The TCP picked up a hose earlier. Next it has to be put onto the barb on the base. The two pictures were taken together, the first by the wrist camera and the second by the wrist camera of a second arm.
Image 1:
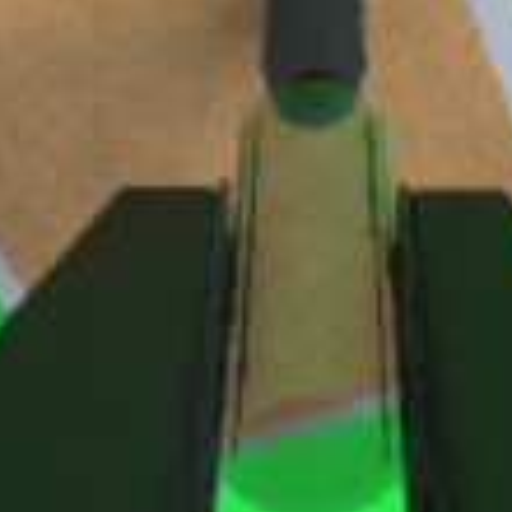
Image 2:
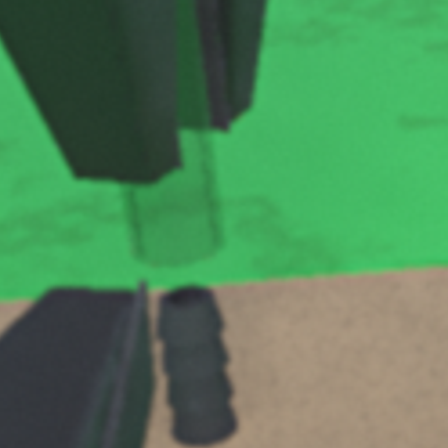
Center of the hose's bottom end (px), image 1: (313, 140)
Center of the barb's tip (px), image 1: (313, 94)
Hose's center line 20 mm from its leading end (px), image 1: (312, 280)
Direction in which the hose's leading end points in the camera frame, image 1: [0.00, -0.56, 0.83]
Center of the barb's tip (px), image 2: (185, 296)
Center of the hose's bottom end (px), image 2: (178, 247)
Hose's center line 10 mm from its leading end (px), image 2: (169, 184)
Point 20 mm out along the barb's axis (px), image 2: (167, 171)
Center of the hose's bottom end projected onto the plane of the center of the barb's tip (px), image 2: (185, 296)
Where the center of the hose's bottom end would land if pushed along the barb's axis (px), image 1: (313, 94)

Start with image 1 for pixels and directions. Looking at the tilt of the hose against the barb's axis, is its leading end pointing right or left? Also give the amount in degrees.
0.0 degrees
